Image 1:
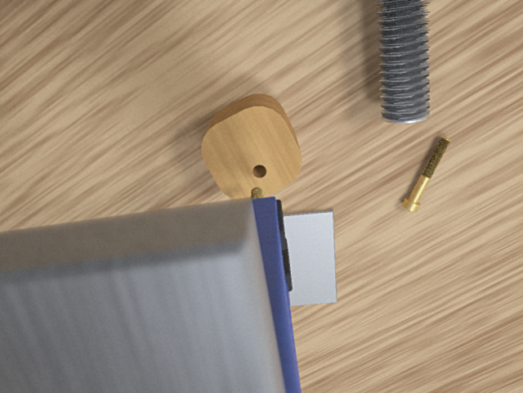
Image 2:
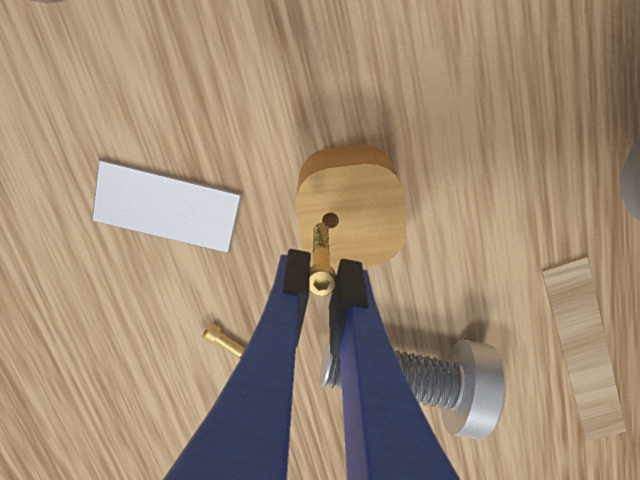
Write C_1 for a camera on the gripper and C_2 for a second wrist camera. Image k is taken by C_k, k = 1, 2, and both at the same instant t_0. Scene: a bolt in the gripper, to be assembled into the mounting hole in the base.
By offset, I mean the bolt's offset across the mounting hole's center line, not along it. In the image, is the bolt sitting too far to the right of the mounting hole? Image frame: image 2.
No
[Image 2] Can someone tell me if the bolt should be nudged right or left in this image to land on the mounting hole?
It should be nudged right.
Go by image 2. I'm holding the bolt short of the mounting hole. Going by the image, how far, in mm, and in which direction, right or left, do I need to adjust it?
3.2 mm, right
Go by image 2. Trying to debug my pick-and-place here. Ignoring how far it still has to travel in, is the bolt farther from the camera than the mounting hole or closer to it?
Closer
